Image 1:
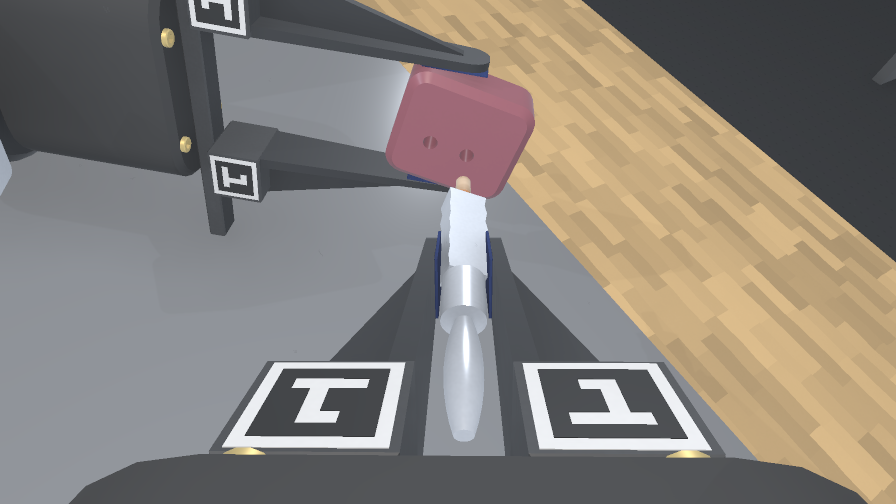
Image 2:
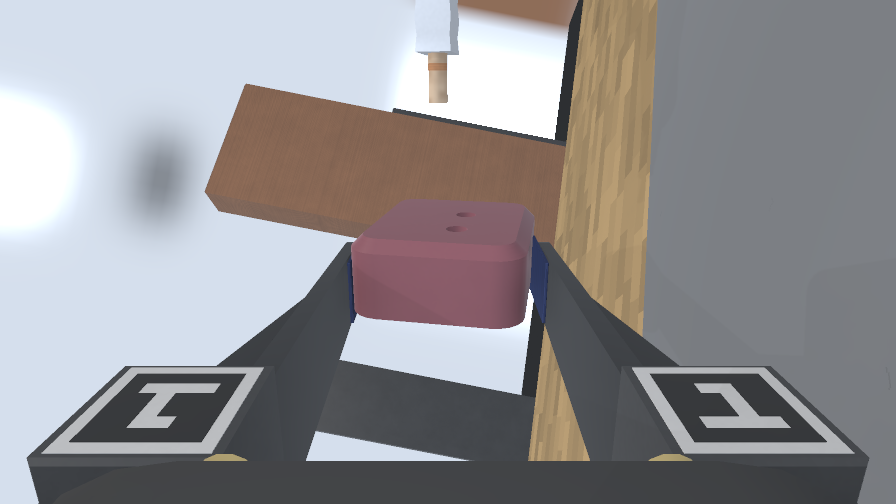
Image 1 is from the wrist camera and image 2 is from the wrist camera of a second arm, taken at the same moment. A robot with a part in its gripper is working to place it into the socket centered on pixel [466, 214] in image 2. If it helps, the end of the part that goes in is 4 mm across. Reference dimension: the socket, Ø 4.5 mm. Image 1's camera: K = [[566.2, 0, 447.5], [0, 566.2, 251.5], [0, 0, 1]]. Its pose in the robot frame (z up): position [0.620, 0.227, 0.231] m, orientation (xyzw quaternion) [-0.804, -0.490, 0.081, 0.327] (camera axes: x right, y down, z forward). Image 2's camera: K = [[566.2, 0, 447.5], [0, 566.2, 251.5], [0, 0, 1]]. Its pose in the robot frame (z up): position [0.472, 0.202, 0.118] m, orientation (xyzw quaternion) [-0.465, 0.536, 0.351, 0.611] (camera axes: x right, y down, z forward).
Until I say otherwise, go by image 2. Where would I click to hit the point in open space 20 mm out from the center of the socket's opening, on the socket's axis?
[466, 124]
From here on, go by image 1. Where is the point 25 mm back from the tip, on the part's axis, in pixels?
[463, 240]
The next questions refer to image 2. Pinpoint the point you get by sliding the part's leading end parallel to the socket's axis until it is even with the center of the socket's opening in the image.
[438, 215]
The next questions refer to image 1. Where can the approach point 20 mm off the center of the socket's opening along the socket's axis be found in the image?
[463, 191]
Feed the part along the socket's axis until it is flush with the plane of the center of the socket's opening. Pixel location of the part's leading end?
[467, 137]
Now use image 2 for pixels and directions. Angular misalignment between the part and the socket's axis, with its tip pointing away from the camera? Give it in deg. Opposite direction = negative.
-3.2
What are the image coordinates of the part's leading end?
[438, 103]
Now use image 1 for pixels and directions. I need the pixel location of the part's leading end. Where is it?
[463, 182]
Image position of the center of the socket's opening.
[466, 155]
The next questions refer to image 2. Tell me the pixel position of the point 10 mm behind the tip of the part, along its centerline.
[437, 52]
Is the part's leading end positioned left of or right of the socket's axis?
Left
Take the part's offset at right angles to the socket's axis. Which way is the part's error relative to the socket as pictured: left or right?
Left
